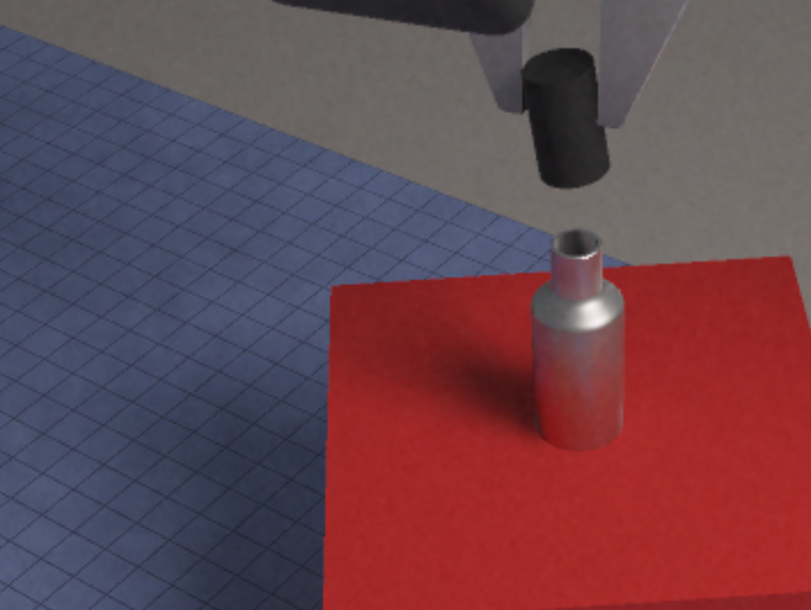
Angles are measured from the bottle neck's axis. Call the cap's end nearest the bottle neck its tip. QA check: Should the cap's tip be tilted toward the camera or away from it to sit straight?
The tip should be tilted 4° away from the camera.

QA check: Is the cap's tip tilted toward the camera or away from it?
The tip is tilted 4° toward the camera.

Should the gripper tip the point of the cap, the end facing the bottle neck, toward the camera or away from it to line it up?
Away from it

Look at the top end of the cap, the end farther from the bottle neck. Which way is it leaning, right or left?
Left
